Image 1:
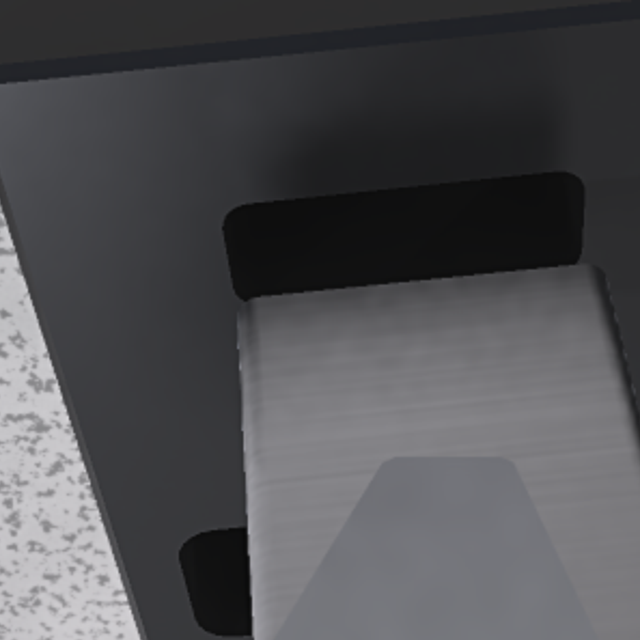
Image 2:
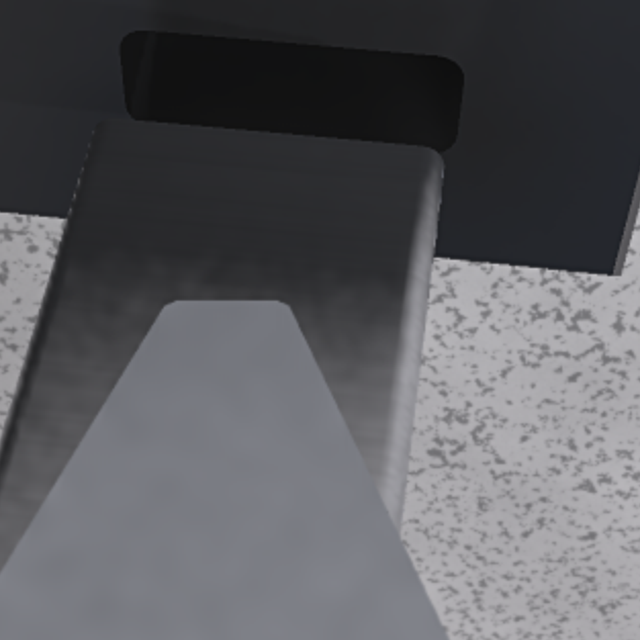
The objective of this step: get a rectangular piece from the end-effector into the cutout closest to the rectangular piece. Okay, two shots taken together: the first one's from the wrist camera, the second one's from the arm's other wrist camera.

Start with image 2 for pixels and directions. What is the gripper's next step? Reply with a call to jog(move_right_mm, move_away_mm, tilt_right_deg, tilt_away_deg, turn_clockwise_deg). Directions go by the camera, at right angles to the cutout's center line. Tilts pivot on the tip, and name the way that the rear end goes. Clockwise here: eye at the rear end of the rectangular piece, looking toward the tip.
jog(0.3, -0.1, 0, 0, 0)
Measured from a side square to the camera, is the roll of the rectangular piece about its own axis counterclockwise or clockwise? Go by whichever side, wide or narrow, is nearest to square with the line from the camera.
Counterclockwise
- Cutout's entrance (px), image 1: (406, 240)
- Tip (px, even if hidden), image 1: (422, 317)
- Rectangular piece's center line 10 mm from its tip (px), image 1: (436, 414)
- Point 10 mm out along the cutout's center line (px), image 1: (420, 329)
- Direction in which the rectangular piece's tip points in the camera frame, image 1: [-0.10, -0.82, 0.57]
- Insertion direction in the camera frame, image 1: [-0.11, -0.82, 0.57]
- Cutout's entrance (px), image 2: (289, 93)
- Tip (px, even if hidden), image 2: (268, 167)
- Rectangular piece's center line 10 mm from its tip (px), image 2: (249, 260)
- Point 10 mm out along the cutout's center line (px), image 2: (270, 178)
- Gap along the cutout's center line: 8.8 mm
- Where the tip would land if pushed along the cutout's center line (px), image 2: (285, 93)
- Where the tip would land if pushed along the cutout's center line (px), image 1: (410, 239)
